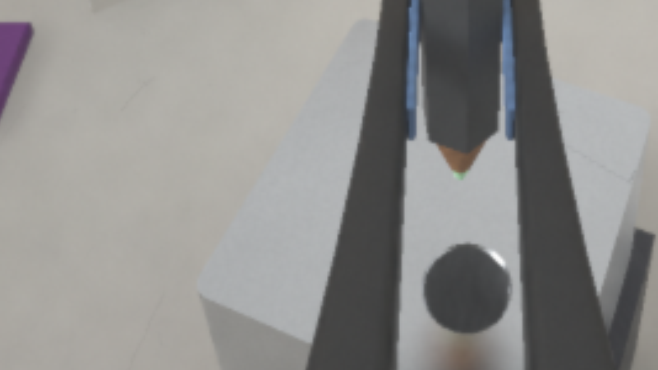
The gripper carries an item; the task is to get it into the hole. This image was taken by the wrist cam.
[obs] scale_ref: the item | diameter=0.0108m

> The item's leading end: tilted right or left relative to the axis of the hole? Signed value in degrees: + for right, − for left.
0

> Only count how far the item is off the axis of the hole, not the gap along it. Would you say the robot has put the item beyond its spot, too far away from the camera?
Yes

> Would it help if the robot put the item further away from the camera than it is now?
No
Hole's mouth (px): (466, 287)
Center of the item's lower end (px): (460, 176)
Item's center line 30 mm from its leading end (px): (460, 33)
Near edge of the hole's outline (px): (467, 331)
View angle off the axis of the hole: 28 degrees
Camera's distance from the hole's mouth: 17.3 cm
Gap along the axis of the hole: 17.7 mm
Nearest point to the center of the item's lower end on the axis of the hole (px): (466, 217)
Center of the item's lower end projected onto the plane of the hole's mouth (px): (461, 246)
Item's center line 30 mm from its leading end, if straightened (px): (458, 33)
